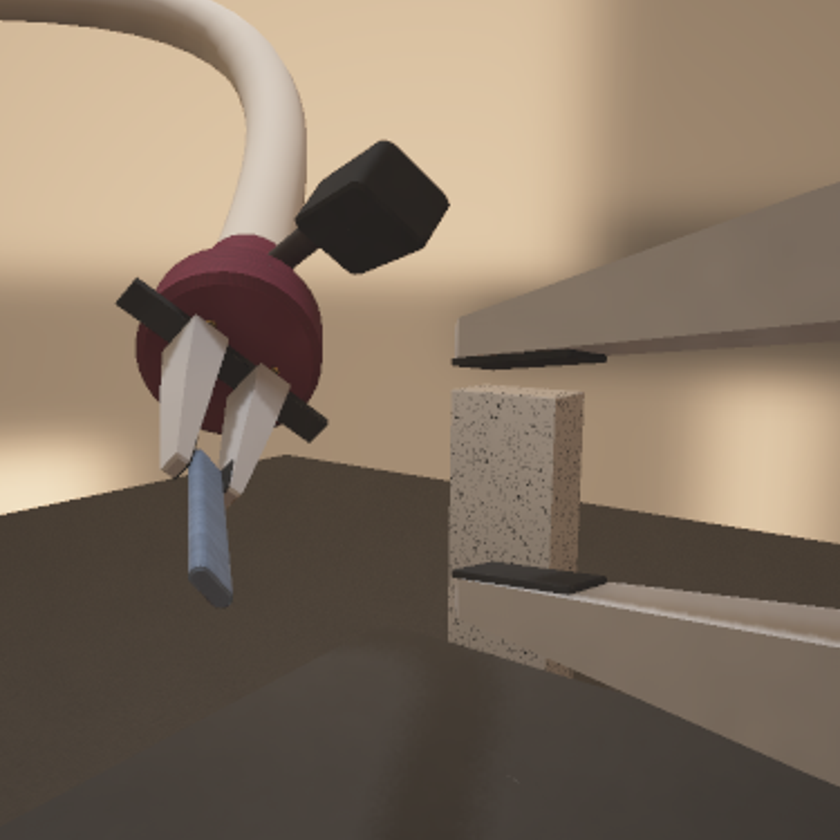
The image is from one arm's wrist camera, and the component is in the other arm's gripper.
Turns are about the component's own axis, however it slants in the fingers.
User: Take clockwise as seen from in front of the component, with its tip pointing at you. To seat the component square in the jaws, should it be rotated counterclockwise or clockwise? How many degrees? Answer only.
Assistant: 16 deg counterclockwise
